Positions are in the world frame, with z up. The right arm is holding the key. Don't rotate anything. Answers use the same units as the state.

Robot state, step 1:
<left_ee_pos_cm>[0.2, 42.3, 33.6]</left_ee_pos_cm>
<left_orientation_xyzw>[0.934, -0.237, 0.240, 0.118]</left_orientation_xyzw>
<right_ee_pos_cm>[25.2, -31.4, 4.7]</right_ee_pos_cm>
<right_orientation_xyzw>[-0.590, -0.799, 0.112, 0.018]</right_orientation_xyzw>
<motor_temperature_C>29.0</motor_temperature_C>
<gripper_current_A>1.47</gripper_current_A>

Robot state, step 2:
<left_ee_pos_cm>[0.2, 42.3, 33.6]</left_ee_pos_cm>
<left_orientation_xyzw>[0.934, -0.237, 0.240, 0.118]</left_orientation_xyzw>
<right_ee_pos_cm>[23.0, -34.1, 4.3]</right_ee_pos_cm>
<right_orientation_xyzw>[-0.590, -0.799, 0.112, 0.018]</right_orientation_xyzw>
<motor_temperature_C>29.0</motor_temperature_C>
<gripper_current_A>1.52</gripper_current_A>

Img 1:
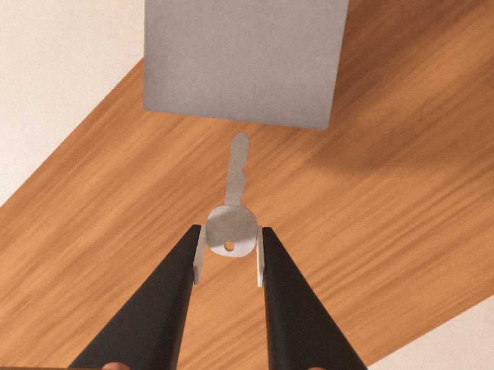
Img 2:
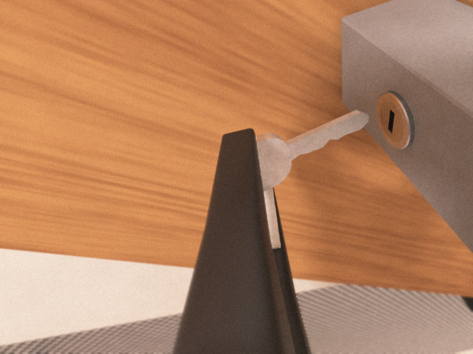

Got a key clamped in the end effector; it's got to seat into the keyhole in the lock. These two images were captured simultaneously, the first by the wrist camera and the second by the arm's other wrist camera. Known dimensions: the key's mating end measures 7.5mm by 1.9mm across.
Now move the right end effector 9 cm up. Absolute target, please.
[23.0, -34.1, 13.3]
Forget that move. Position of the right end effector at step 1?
[25.2, -31.4, 4.7]
